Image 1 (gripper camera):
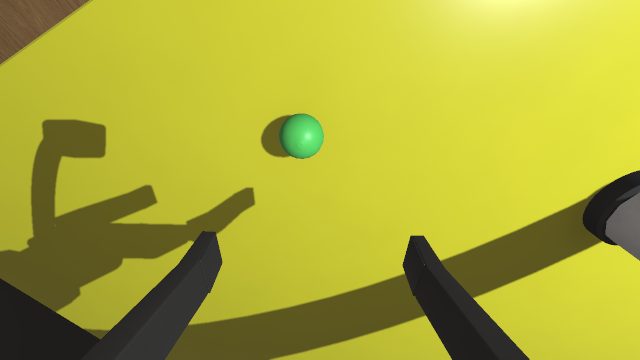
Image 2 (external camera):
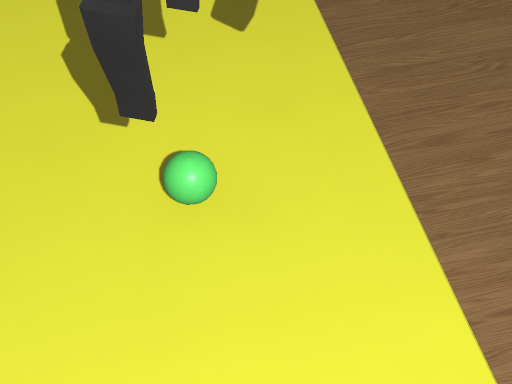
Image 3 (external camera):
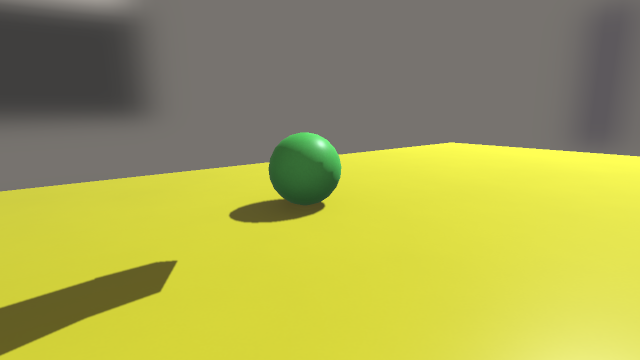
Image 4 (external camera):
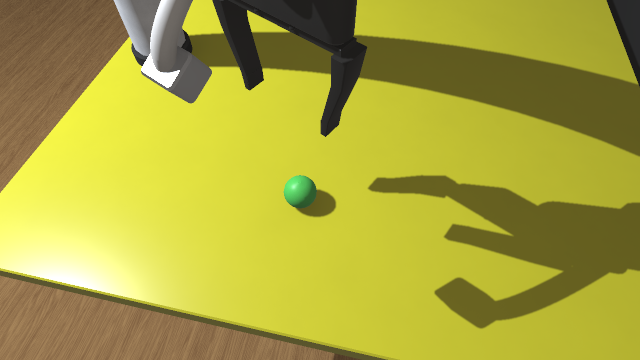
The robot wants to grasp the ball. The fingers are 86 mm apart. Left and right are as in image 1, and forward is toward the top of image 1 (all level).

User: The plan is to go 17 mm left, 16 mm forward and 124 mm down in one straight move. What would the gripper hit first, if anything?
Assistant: Nothing
